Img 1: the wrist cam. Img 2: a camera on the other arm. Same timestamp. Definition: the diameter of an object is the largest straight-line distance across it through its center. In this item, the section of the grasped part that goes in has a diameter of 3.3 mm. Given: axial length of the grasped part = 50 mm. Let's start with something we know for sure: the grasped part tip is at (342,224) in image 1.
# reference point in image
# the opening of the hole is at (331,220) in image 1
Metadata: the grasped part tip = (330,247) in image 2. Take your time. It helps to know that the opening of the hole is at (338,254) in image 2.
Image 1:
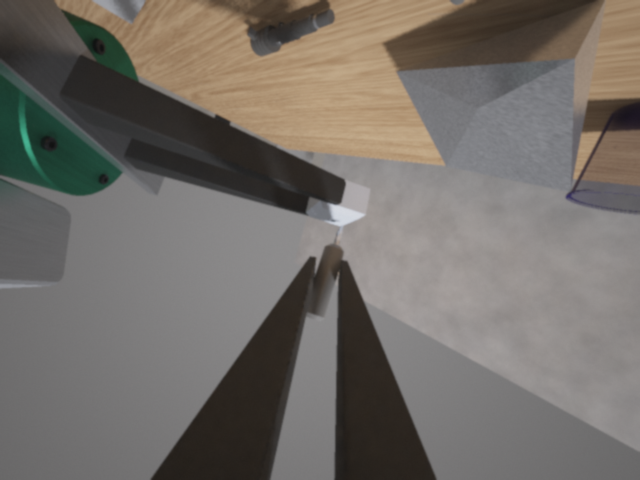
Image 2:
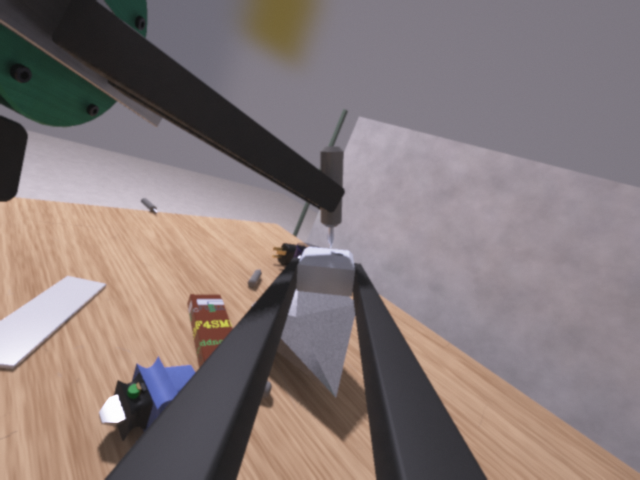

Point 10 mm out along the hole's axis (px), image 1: (327,238)
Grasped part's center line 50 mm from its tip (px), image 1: (312,318)
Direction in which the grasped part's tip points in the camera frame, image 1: [0.31, -0.91, 0.28]
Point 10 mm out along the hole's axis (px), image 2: (340,235)
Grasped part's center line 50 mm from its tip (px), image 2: (332,146)
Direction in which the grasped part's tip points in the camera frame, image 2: [0.00, 0.92, 0.38]
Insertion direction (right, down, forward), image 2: [-0.08, 0.96, 0.27]
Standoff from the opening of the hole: 1.6 mm
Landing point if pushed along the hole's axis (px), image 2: (330,250)
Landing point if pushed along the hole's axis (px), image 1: (343,221)
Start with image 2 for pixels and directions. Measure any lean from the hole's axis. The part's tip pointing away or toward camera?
away
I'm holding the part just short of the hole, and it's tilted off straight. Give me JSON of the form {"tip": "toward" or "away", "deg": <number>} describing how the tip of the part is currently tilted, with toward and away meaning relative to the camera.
{"tip": "away", "deg": 7}
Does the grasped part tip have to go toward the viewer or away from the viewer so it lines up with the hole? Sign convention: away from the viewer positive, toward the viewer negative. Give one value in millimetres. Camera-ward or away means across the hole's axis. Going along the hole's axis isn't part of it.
-4.9
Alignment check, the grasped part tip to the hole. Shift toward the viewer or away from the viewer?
Toward
